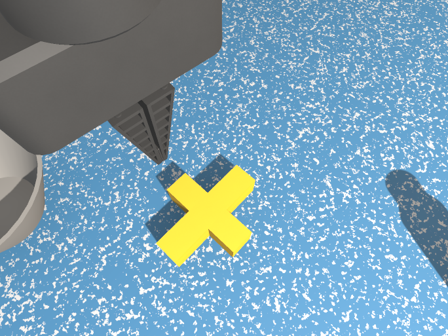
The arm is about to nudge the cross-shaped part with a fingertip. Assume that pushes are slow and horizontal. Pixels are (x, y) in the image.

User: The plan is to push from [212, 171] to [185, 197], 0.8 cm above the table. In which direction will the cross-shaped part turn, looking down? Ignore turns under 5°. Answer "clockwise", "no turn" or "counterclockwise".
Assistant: counterclockwise
